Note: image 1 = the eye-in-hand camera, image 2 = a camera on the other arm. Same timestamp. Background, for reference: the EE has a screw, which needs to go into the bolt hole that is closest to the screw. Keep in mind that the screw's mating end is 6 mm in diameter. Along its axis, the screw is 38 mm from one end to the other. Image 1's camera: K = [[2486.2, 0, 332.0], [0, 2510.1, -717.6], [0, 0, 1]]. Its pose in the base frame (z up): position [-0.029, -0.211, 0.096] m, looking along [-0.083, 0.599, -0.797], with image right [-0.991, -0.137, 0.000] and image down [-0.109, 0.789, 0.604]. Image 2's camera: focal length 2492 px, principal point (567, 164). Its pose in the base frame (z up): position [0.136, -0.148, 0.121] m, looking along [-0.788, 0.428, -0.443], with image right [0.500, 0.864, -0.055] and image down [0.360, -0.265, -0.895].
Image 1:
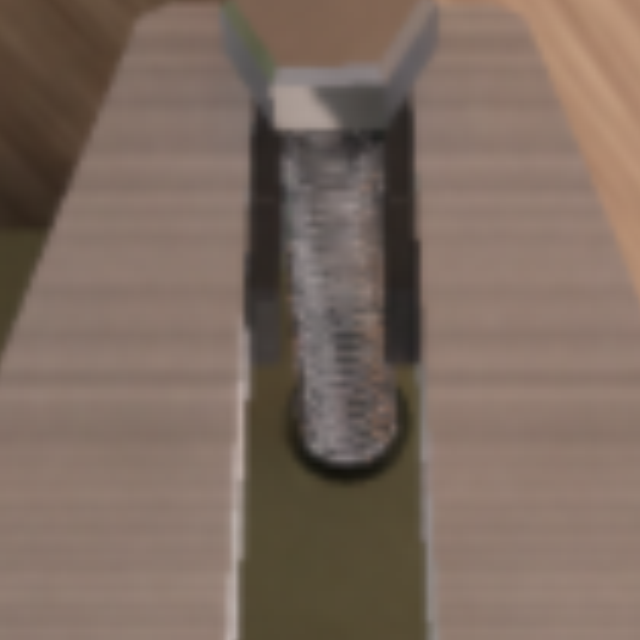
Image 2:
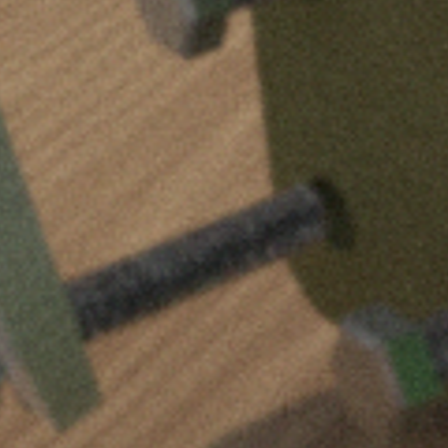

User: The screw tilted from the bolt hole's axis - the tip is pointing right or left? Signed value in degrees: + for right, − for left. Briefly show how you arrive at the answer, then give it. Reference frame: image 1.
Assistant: Tip at (347, 416)
30 mm back along its center line: (332, 94)
If it were straight, that would be at (349, 105)
The difference has a component of 17.0 px left
At about 19.61 px/mm, that's 17.0 / 19.61 = 0.9 mm
Its rear end leans asin(0.9 / 30) = 2° that way, so its tip points right
Final answer: 2

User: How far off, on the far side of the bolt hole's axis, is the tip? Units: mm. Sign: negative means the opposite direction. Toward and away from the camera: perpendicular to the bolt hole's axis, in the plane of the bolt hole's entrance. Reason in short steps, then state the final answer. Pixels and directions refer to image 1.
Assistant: Image 1: tip at (347, 416), bolt hole at (346, 420)
Image 2: tip at (311, 213), bolt hole at (330, 214)
Let g be the gap along the axis, d the offset away from image 1's camera, and s the offset to the right in image 1
s ≈ 0.0 mm
In image 1 it looks 0.2 mm out along the axis: 0.48 g + 0.88 d = 0.2
In image 2 it looks 1.6 mm out along the axis: 0.89 g + 0.23 d + 0.38 s = 1.6
Solving: g = 2.0 mm, d = -0.9 mm
Final answer: -0.9

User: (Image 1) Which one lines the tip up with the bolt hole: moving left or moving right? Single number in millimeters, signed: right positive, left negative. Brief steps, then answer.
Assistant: Tip at (347, 416), bolt hole at (346, 420)
Gap along the axis ≈ 2.0 mm
Pushed straight in, it lands at (347, 434)
Its miss has a component of 0.7 px right
Scale that way ≈ 17.01 px/mm
Offset = 0.7 / 17.01 = 0.0 mm
Final answer: 0.0

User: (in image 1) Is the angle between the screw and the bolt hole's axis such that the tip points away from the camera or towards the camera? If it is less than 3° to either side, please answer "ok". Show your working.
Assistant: If it were straight, the screw would be seen about 29° from end-on
It's seen about 30° from end-on
Its rear end leans 30 - 29 = 1° away from the camera, so its tip points towards the camera
Final answer: ok
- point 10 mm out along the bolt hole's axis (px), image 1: (347, 327)
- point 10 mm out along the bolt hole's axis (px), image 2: (235, 251)
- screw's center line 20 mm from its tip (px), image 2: (117, 295)
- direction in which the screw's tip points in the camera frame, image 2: [0.77, -0.34, 0.54]
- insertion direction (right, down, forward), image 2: [0.79, -0.31, 0.53]
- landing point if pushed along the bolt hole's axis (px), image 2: (329, 206)
